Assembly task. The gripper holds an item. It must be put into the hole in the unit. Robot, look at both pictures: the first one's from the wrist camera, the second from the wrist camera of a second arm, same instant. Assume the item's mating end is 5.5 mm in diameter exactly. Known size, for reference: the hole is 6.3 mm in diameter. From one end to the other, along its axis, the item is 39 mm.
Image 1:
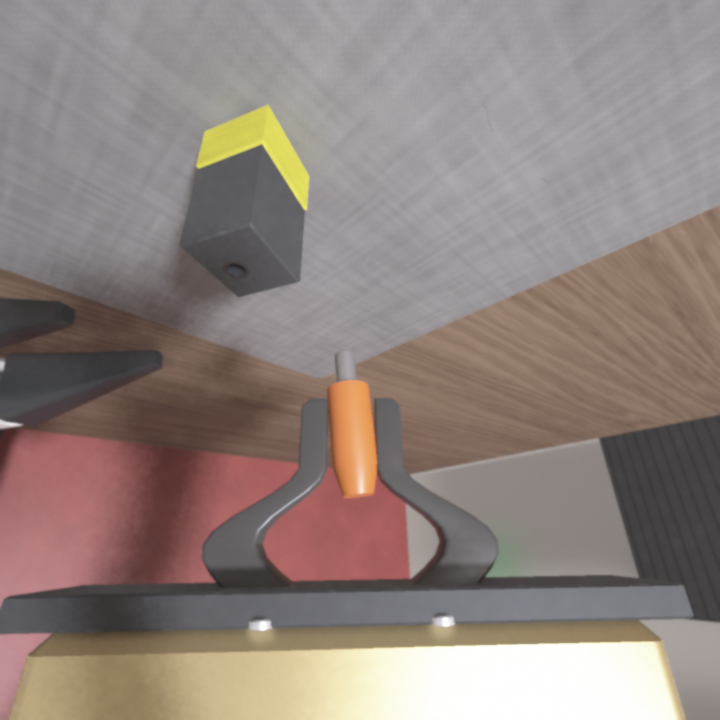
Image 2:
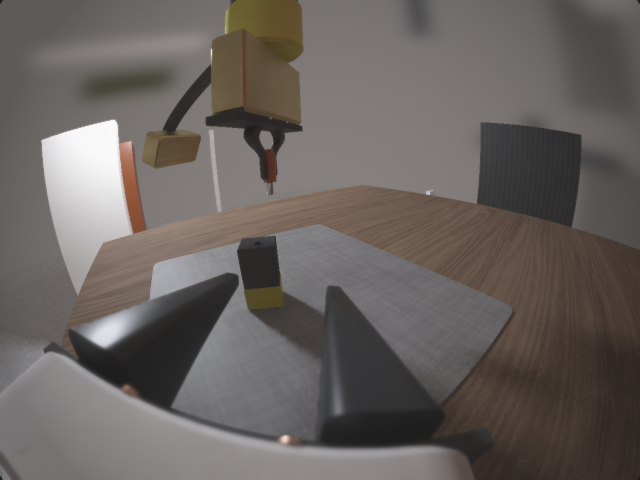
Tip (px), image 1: [344, 352]
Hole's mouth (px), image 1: [236, 270]
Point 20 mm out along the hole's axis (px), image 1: [227, 323]
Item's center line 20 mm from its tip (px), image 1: [350, 420]
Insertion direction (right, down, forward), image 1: [-0.02, -0.90, 0.44]
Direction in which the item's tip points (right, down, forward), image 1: [-0.11, -0.89, 0.43]
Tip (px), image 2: [270, 195]
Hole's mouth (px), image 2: [257, 243]
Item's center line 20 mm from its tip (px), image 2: [269, 171]
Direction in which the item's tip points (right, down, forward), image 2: [0.02, 0.97, 0.26]
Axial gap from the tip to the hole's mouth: 30 mm
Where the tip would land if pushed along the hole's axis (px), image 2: [273, 229]
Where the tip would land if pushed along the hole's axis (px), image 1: [344, 267]

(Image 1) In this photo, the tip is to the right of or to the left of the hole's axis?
Right

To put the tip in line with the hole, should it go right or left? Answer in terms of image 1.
Left

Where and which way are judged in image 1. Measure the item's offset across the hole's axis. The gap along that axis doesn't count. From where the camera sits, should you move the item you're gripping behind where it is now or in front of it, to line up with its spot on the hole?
Behind

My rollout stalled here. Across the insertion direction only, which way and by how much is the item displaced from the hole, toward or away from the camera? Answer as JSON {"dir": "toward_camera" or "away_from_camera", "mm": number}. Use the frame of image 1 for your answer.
{"dir": "toward_camera", "mm": 8}

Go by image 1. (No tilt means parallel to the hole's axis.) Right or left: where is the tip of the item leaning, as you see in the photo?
left

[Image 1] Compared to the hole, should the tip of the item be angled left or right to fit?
Right.

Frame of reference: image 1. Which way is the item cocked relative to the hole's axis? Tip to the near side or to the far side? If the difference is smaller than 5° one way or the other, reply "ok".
ok

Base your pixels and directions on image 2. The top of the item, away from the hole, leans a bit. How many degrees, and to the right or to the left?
2° to the right

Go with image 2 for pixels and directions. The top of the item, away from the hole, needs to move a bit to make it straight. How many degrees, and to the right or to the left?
2° to the left
